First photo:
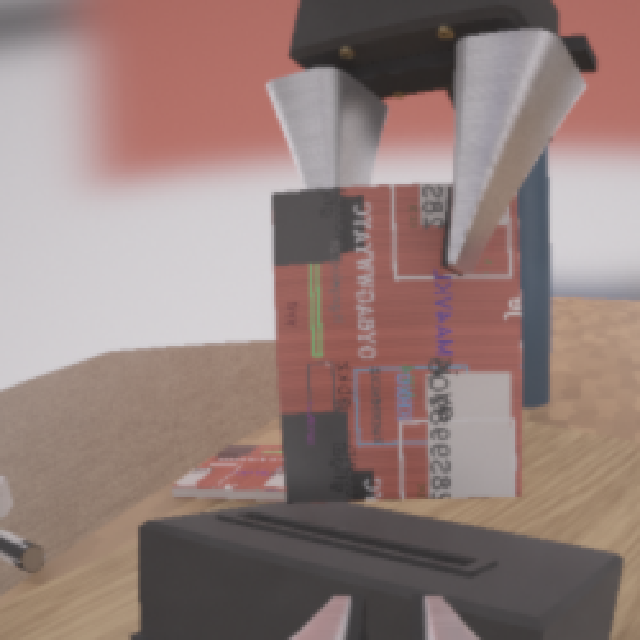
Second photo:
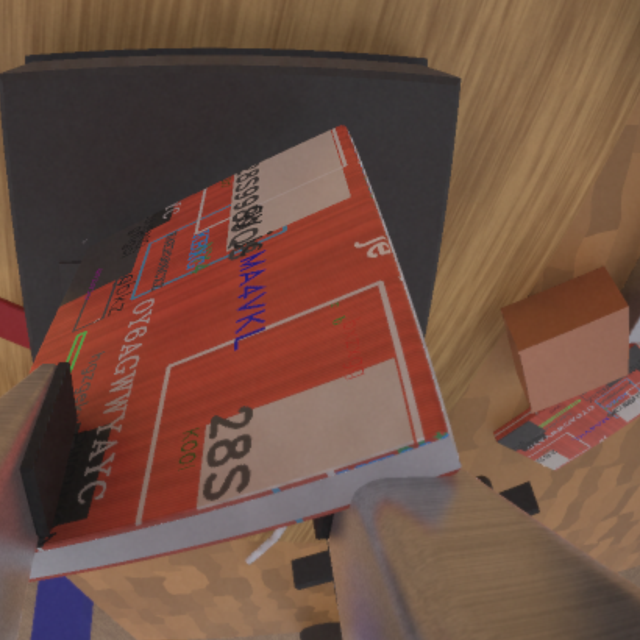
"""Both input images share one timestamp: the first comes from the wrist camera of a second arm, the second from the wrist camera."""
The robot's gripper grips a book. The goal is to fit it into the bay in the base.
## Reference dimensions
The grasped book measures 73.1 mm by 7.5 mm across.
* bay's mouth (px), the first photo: (345, 535)
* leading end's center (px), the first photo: (403, 497)
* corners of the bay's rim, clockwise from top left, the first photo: (235, 515), (255, 512), (477, 559), (462, 565)
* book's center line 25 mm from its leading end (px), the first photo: (401, 416)
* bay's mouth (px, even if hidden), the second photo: (209, 291)
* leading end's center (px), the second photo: (214, 200)
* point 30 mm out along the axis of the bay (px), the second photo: (209, 348)
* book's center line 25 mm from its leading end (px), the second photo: (205, 250)
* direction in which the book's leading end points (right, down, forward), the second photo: [0.08, -0.57, 0.82]
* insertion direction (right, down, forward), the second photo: [0.00, -0.46, 0.89]
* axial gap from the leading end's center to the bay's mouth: 9 mm
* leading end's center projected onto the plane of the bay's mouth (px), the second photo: (213, 190)
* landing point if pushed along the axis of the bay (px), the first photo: (401, 524)

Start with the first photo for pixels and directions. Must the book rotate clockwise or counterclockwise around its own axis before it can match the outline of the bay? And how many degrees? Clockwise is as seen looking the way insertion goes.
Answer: 29 degrees clockwise

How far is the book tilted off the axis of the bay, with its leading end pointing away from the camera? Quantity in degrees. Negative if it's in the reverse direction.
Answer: 4

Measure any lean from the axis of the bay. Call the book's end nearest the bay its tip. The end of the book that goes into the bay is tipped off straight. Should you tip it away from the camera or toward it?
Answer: toward

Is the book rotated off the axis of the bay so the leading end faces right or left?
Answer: right

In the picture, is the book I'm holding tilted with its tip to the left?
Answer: No

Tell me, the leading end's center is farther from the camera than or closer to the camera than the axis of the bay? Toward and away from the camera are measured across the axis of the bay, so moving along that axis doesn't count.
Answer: farther

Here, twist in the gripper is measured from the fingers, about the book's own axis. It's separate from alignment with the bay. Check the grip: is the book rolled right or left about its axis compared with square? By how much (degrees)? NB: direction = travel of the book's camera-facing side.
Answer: 29 degrees right

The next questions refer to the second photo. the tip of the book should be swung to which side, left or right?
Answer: left

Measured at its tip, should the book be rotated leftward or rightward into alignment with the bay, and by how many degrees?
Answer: Leftward, 5°
